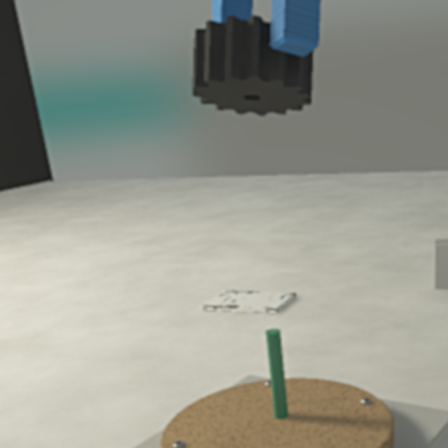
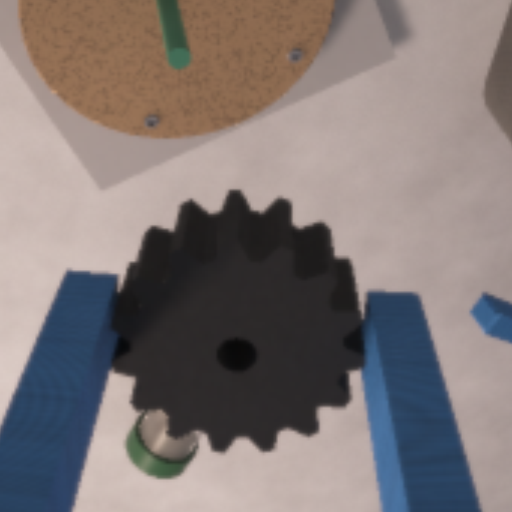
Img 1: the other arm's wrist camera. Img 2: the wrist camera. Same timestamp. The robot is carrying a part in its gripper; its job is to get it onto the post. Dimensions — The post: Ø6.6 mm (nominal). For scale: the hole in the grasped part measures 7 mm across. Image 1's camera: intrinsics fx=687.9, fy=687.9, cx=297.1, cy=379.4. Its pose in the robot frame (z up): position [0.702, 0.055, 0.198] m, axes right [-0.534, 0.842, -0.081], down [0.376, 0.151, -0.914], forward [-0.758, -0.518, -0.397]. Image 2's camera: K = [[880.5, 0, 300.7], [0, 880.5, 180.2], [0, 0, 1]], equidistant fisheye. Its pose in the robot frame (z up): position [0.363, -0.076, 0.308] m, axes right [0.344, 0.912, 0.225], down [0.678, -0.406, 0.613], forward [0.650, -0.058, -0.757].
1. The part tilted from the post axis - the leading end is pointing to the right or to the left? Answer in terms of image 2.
Right
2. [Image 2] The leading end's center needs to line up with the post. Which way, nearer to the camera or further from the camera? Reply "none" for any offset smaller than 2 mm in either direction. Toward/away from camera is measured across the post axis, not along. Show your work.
Image 2: leading end at (240, 297), post at (179, 58)
Image 1: leading end at (252, 97), post at (272, 331)
Let g be the gap along the axis, d the offset away from image 2's camera, and s the offset to the right in image 2
s ≈ 1.1 mm
In image 2 it looks 46.1 mm out along the axis: 0.51 g + 0.86 d = 46.1
In image 1 it looks 85.7 mm out along the axis: 0.94 g - 0.21 d - 0.25 s = 85.7
Solving: g = 91.3 mm, d = -0.6 mm
Final answer: none
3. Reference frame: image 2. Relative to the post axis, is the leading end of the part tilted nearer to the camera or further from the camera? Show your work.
Leading end at (240, 297)
10 mm back along its center line: (238, 325)
If it were straight, that would be at (250, 336)
The difference has a component of 11.1 px nearer to the camera
At about 3.63 px/mm, that's 11.1 / 3.63 = 3.1 mm
Its back end leans asin(3.1 / 10) = 18° that way, so its leading end points further from the camera
Final answer: Further
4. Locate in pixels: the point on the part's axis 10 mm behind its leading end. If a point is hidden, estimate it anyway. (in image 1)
(253, 69)
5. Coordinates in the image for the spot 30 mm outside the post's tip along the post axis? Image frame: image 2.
(193, 120)
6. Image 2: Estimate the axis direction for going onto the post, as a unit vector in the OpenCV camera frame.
[-0.22, -0.61, 0.76]
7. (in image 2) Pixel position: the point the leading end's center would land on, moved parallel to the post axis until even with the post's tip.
(182, 55)
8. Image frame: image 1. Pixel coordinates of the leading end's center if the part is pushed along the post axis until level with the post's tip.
(275, 331)
